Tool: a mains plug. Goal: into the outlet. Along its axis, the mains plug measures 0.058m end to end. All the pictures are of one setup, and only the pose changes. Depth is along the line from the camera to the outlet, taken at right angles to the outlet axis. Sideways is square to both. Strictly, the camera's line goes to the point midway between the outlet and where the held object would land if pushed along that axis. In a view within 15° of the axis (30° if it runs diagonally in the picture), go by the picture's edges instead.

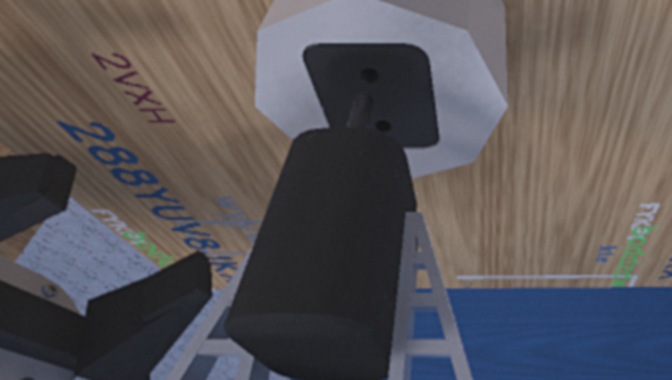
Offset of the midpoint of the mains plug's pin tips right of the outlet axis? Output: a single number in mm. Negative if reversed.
0.0

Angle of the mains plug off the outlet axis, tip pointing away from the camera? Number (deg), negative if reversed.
0

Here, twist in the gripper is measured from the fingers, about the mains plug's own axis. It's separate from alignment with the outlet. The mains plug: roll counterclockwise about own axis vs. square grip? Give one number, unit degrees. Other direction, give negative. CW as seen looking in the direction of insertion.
0

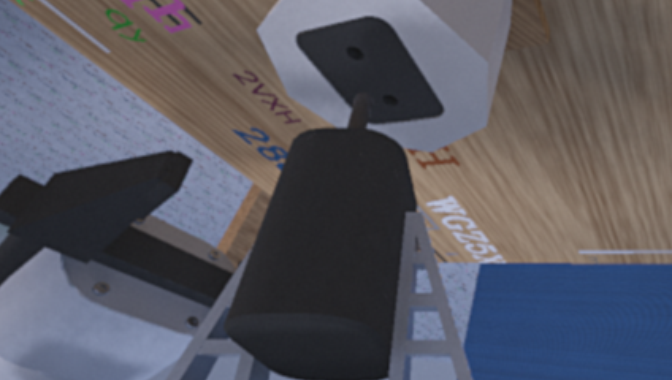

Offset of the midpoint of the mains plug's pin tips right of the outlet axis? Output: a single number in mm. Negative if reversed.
4.7

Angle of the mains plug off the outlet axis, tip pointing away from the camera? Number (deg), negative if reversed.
8

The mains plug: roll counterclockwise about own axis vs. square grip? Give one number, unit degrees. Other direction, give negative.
0

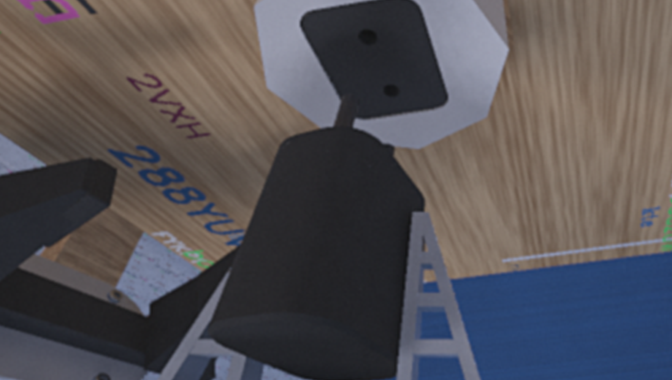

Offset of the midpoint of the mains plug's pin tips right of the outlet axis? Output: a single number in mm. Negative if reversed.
0.0

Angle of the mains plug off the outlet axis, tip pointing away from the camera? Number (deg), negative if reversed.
-1

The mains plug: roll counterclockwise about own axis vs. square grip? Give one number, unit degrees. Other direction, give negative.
18
